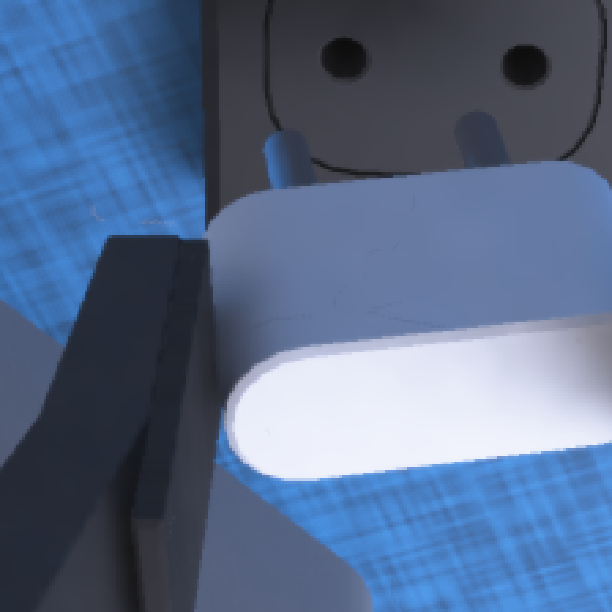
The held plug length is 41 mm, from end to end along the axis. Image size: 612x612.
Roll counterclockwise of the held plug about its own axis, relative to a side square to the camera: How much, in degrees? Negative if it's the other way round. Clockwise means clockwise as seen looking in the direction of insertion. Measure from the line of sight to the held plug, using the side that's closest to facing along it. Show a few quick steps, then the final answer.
Across its tip, its midline runs from [264, 147] to [494, 124]
Square to the camera, that would run from [268, 169] to [492, 102]
So it's rolled about 13° clockwise
Answer: -13
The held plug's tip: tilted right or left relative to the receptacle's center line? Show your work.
Tip at [380, 136]
30 mm back along its center line: [435, 320]
If it were straight, that would be at [372, 313]
The difference has a component of 62.7 px right
At about 11.35 px/mm, that's 62.7 / 11.35 = 5.5 mm
Its rear end leans asin(5.5 / 30) = 11° that way, so its tip points left
Answer: Left
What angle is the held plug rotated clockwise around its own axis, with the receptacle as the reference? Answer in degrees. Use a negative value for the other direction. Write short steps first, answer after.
Across its tip, its midline runs from [264, 147] to [494, 124]
Matched to the receptacle, that would run from [264, 143] to [494, 129]
So it's rolled about 3° counterclockwise
Answer: -3
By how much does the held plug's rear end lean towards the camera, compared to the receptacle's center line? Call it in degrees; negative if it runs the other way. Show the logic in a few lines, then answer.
If it were straight, the held plug would be seen about 31° from end-on
It's seen about 34° from end-on
Its rear end leans 34 - 31 = 3° farther from the camera, so its tip points closer to the camera
Answer: -3
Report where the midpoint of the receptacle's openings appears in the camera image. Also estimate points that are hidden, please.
[434, 63]
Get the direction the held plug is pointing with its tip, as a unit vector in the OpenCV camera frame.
[-0.18, -0.59, 0.79]
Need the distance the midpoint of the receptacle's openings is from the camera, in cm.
22.8 cm
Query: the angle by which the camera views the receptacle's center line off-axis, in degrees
29
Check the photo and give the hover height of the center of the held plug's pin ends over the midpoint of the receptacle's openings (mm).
14.7
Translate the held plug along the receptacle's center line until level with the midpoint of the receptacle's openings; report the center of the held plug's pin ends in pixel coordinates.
[383, 63]
